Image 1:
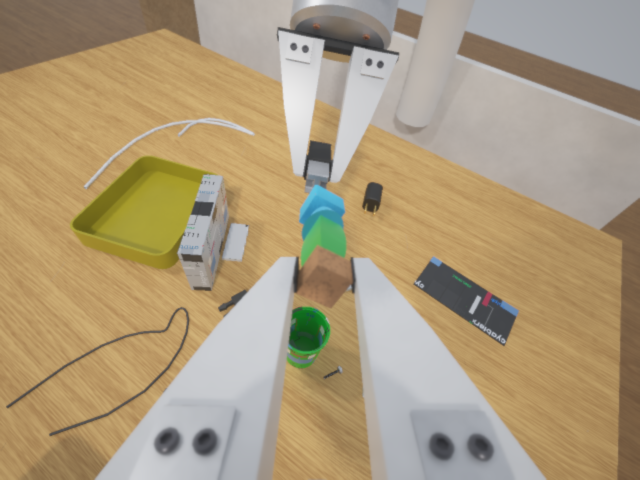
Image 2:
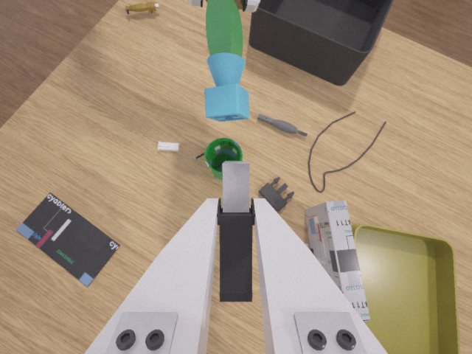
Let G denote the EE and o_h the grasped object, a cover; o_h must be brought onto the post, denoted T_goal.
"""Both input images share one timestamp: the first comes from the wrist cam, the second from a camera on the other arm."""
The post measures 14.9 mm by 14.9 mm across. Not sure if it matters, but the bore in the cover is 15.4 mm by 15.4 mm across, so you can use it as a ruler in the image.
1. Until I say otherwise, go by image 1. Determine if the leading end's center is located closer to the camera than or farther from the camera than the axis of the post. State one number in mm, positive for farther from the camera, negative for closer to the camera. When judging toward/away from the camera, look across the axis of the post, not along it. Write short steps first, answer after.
Image 1: leading end at [321, 204], post at [316, 184]
Image 2: leading end at [228, 118], post at [235, 161]
Let g be the gap along the axis, d the offset away from image 1's camera, and s the offset to the right in image 1
s ≈ 4.1 mm
In image 1 it looks 11.9 mm out along the axis: 0.36 g + 0.93 d - 0.02 s = 11.9
In image 2 it looks 25.2 mm out along the axis: 1.0 g + 0.03 d = 25.2
Solving: g = 25.1 mm, d = 3.2 mm
So: +3.2
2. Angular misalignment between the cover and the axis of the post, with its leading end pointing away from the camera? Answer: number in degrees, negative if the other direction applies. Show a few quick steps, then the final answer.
If it were straight, the cover would be seen about 24° from end-on
It's seen about 26° from end-on
Its back end leans 26 - 24 = 2° farther from the camera, so its leading end points closer to the camera
So: -2
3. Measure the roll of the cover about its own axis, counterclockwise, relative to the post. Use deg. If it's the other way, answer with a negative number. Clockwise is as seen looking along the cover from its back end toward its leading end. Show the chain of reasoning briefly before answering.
Across its leading end, its midline runs from [307, 197] to [335, 212]
Matched to the post, that would run from [305, 202] to [337, 207]
So it's rolled about 21° clockwise
So: -21
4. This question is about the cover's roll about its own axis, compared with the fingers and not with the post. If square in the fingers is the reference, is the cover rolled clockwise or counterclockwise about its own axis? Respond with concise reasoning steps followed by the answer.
Across its leading end, its midline runs from [307, 197] to [335, 212]
Square in the fingers, that would run from [305, 204] to [338, 204]
So it's rolled about 31° clockwise
So: Clockwise
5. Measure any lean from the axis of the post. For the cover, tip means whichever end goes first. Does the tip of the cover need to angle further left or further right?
Further right
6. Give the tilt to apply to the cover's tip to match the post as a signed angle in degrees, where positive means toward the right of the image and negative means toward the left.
+2°
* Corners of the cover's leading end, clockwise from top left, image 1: [315, 183], [344, 199], [327, 224], [299, 210]
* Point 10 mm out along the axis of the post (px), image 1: [315, 190]
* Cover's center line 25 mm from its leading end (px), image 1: [322, 224]
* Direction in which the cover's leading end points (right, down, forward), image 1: [-0.01, -0.53, 0.85]
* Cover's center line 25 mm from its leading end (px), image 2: [226, 74]
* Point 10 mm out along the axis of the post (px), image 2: [235, 144]
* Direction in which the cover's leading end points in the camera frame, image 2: [0.03, 1.00, 0.07]
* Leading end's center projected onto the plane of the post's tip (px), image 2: [228, 161]
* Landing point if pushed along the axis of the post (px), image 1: [322, 189]
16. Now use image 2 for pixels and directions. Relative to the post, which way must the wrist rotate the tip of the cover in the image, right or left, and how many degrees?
Left, 2 degrees
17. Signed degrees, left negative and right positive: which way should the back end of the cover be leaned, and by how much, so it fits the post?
+2°
